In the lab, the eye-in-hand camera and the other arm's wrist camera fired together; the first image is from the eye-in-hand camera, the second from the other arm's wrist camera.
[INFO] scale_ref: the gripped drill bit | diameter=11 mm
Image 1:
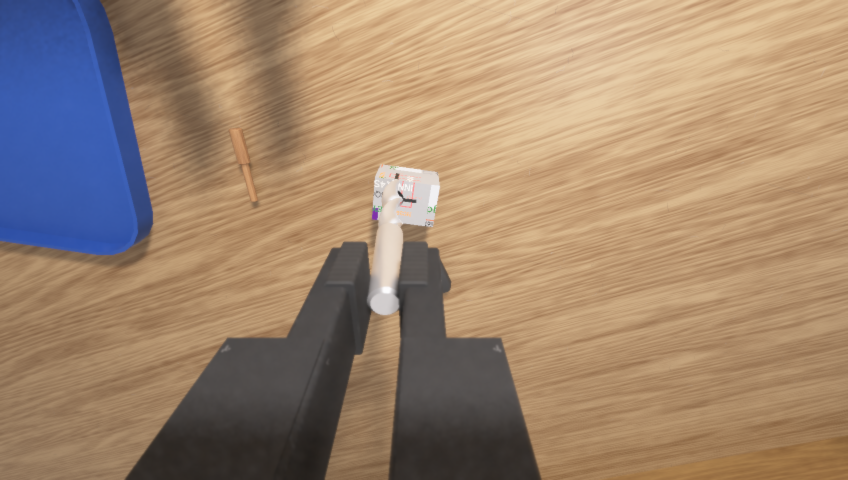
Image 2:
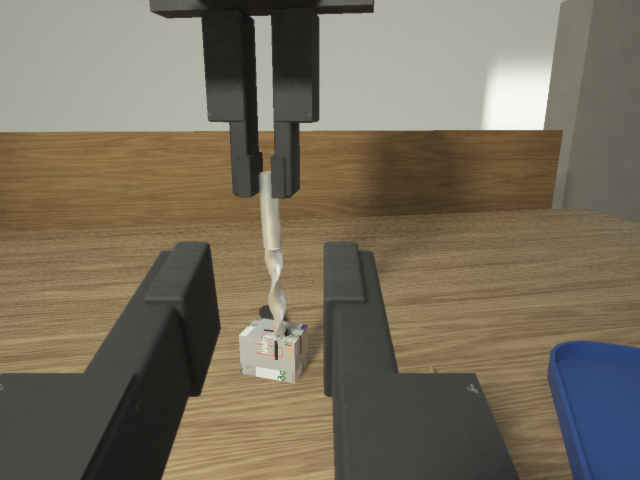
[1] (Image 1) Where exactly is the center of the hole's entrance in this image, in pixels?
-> [394, 198]

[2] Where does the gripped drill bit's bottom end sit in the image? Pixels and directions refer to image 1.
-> [393, 187]

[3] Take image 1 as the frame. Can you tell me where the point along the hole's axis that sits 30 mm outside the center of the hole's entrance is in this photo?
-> [389, 219]

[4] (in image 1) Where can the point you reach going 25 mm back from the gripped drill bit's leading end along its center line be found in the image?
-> [391, 204]

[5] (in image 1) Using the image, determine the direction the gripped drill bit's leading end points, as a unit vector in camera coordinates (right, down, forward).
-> [-0.06, -0.49, 0.87]

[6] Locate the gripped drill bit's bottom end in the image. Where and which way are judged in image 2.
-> [279, 332]

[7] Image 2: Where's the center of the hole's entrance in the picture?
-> [282, 332]

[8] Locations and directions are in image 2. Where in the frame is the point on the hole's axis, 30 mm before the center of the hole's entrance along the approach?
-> [282, 289]

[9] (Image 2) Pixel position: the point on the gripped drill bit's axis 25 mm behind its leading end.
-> [276, 295]

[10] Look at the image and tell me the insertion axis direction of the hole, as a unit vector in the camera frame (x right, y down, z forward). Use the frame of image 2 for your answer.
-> [0.00, 0.96, 0.28]

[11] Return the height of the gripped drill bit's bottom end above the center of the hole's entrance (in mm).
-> 4.3

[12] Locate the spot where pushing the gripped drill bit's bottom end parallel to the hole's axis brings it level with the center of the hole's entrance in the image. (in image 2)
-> [279, 339]

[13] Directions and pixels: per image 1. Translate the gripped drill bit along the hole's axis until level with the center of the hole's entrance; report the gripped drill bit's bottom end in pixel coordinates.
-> [393, 184]

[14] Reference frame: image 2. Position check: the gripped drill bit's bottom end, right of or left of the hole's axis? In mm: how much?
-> 2.2 mm left

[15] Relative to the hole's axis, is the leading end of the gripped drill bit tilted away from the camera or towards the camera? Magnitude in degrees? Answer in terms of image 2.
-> 2 degrees towards

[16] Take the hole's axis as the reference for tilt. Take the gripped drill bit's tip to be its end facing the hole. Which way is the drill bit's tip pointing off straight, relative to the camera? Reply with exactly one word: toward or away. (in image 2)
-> toward

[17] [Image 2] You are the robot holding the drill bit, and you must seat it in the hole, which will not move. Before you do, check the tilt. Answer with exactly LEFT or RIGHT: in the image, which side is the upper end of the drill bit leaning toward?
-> LEFT

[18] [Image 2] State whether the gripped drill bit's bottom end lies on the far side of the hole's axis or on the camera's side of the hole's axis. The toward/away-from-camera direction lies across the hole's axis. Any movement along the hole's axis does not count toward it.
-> Camera's side

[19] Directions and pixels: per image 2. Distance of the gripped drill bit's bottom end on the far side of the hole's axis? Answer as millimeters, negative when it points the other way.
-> -8.3

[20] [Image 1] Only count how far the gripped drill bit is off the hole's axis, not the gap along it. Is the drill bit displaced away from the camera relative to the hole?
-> No

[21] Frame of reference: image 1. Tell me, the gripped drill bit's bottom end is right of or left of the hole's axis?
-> Left

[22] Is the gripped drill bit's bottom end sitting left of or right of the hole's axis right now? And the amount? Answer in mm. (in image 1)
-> 2.1 mm left
